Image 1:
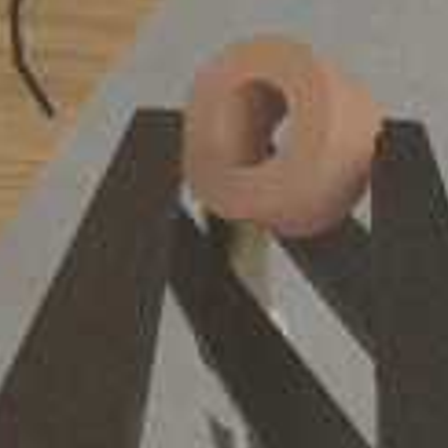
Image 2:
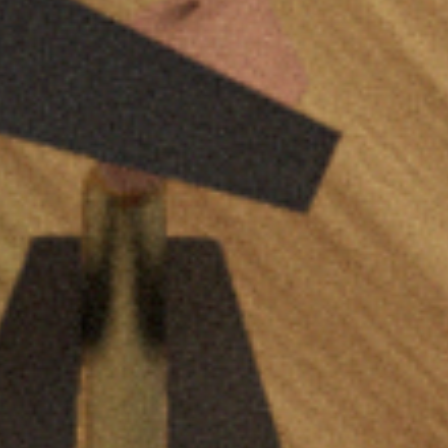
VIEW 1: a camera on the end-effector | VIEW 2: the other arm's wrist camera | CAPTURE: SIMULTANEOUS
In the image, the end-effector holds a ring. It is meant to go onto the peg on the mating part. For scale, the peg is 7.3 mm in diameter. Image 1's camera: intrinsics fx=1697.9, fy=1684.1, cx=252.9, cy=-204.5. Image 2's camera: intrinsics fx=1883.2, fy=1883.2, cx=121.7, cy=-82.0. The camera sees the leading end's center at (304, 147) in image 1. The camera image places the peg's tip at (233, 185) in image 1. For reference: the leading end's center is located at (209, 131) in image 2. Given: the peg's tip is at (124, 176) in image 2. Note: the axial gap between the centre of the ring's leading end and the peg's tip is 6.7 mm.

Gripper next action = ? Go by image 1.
Tilt the ring's tail end 33 deg right and 4 deg away from the camera, pivoting on its leading end. Shift the ring 7.5 mm left and 1.6 mm toward the camera. Then push it straight on.
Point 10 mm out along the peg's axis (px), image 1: (231, 151)
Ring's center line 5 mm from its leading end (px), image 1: (278, 135)
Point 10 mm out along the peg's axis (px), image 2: (124, 76)
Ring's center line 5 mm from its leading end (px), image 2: (180, 79)
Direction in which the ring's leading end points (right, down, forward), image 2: [0.47, 0.87, 0.13]
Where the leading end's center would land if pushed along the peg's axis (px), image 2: (207, 199)
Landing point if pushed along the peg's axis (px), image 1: (303, 170)

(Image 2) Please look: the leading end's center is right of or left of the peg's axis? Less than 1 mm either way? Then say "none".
Right

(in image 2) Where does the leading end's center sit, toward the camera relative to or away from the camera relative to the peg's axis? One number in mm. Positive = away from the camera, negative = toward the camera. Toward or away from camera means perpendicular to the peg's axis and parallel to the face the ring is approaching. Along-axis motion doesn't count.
-3.1

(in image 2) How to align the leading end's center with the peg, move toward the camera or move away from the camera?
Away
